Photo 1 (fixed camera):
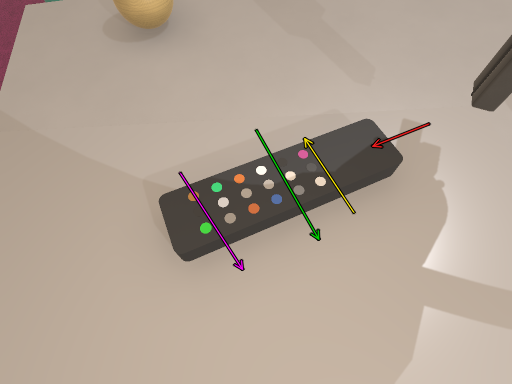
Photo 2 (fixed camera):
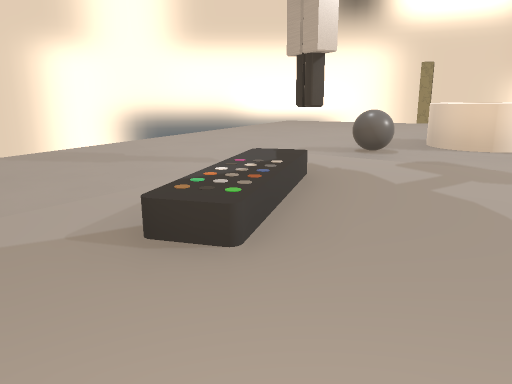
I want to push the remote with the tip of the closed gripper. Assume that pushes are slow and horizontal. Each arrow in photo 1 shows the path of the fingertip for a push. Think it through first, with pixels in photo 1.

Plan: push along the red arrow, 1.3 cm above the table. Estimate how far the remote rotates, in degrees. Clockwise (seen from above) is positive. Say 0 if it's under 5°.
Center of mass: (284, 184)
Path: (428, 123) to (372, 146)
The line of the push goes through the center of mass.
That leaves almost no lever to turn it.
Answer: 0
